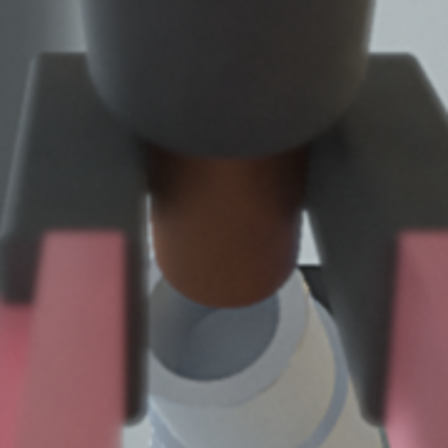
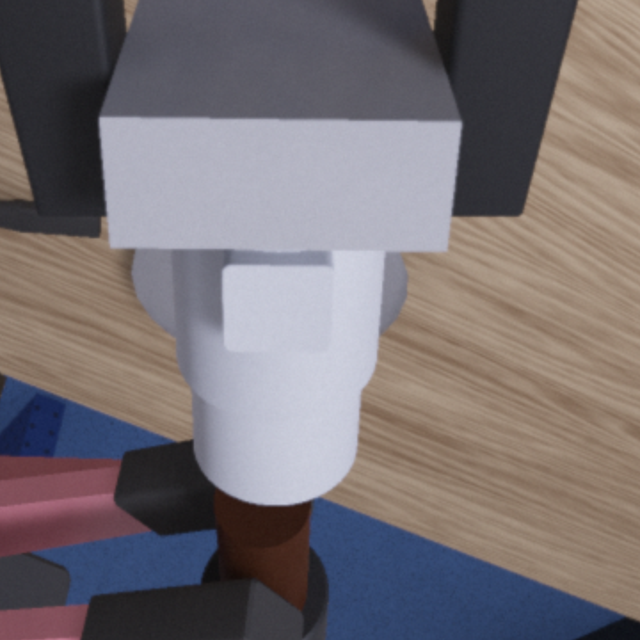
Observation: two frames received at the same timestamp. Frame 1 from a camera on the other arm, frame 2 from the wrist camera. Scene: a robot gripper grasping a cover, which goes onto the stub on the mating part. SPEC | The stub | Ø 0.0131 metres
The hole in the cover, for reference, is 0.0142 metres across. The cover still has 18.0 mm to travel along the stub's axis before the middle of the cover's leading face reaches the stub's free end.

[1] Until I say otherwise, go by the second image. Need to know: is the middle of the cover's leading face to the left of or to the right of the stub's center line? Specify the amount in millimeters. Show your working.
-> Leading end at (275, 440), stub at (262, 500)
Gap along the axis ≈ 18.0 mm
Pushed straight on, it lands at (275, 511)
Its miss has a component of 12.7 px right
Scale that way ≈ 7.47 px/mm
Offset = 12.7 / 7.47 = 1.7 mm
=> right, 1.7 mm
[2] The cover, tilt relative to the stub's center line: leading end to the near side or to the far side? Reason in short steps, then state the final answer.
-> Leading end at (275, 440)
50 mm back along its center line: (280, 68)
If it were straight, that would be at (274, 141)
The difference has a component of 83.7 px to the far side
At about 7.14 px/mm, that's 83.7 / 7.14 = 11.7 mm
Its back end leans asin(11.7 / 50) = 14° that way, so its leading end points to the near side
=> near side
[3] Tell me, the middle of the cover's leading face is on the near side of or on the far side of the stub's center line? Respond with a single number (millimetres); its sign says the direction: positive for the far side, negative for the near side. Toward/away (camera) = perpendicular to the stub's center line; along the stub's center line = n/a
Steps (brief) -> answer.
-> The second image: leading end at (275, 440), stub at (262, 500)
The first image: leading end at (210, 313), stub at (226, 240)
Let g be the gap along the axis, d the offset away from the second image's camera, and s the offset to the right in the second image
s ≈ 1.7 mm
In the second image it looks 6.7 mm out along the axis: 0.46 g + 0.89 d - 0.01 s = 6.7
In the first image it looks -1.5 mm across the axis (right is positive): 1.0 d + 0.07 s = -1.5
Solving: g = 17.7 mm, d = -1.6 mm
=> -1.6
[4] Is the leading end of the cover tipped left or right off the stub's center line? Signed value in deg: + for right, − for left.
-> -1
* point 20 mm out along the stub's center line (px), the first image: (226, 339)
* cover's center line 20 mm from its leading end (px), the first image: (254, 394)
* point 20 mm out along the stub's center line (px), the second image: (261, 420)
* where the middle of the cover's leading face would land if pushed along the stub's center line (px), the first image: (209, 221)
